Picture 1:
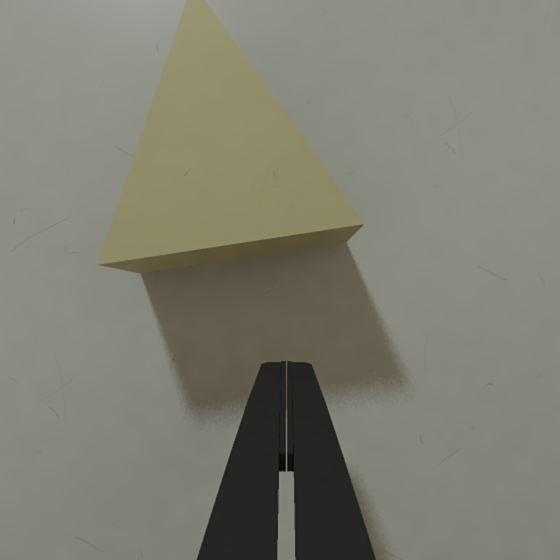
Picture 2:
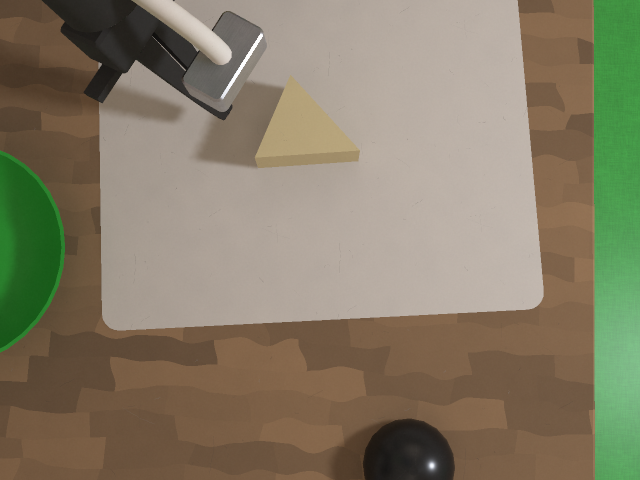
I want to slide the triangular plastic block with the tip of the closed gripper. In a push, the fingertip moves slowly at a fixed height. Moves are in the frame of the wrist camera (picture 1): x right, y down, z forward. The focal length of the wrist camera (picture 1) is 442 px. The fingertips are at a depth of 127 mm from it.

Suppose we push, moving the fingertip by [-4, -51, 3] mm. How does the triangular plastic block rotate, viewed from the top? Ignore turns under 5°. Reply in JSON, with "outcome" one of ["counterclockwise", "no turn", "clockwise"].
{"outcome": "counterclockwise"}

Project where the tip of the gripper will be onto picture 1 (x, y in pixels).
[272, 192]

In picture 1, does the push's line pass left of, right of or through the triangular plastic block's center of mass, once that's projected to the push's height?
Right of it

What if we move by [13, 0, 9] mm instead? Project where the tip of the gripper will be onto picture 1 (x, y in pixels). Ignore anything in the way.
[329, 362]

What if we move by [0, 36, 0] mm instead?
[286, 493]
